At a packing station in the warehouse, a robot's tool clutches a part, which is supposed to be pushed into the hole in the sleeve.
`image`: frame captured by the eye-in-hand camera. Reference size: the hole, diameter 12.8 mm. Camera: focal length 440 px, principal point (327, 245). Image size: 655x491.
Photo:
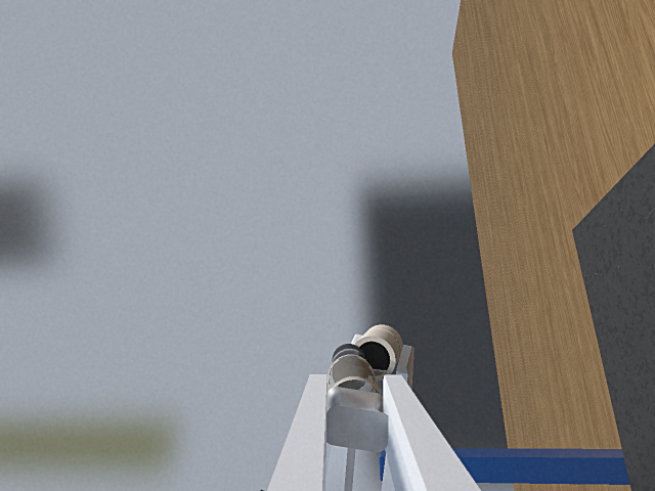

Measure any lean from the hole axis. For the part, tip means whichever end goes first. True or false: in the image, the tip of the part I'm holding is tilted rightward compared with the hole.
False
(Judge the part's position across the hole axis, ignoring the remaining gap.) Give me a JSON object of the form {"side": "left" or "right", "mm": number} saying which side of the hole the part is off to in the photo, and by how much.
{"side": "left", "mm": 9}
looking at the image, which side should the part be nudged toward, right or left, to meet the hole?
right
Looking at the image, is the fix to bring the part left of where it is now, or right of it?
The fix is to bring it right.
